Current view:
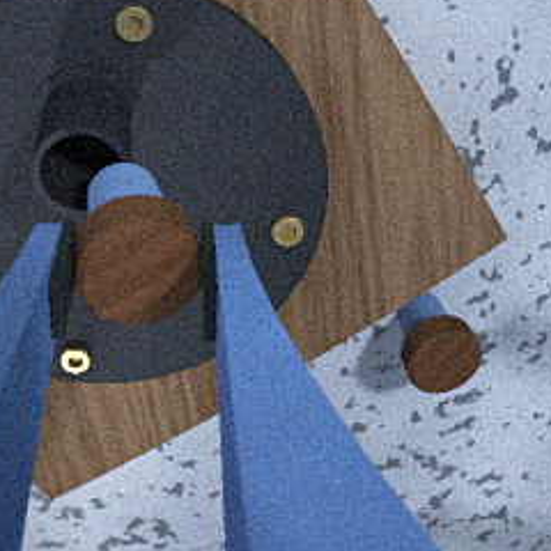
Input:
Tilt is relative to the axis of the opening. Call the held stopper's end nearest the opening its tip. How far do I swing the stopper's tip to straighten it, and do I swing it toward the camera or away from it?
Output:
4°, away from the camera
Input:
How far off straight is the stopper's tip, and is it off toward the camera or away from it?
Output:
4°, toward the camera
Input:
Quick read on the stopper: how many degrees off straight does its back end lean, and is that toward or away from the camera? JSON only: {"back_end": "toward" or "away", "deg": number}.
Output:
{"back_end": "away", "deg": 4}
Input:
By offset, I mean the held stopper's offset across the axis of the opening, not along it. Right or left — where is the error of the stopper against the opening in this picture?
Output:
Right
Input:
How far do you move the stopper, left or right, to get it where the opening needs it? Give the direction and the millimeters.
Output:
6.9 mm left
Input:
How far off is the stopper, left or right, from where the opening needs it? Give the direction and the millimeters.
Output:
6.9 mm right
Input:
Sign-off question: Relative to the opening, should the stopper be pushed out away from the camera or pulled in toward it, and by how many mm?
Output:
In toward the camera, 3.0 mm
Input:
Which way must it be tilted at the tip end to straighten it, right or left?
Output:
right
